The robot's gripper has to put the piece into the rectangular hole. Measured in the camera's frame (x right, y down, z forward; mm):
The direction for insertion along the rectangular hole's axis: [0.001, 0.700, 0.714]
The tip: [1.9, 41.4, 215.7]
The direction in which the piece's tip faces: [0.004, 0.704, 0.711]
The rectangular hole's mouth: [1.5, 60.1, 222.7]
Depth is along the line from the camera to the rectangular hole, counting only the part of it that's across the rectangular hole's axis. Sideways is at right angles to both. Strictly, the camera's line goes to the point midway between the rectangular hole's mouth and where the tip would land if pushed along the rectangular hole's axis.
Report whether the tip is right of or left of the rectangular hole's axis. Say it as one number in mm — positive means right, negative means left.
0
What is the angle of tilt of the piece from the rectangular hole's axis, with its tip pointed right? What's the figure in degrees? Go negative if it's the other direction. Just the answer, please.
0
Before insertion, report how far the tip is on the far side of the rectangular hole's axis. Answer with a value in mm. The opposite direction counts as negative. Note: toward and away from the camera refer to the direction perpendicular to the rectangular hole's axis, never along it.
8
